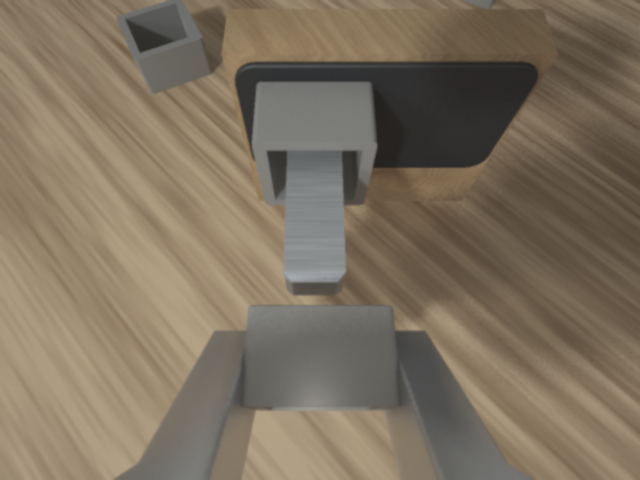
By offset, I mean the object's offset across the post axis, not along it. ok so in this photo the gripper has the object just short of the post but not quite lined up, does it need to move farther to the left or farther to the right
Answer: farther to the left
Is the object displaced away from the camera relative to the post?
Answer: Yes
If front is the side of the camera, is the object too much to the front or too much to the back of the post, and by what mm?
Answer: Too much to the back, 3.2 mm.
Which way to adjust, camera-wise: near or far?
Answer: Near.
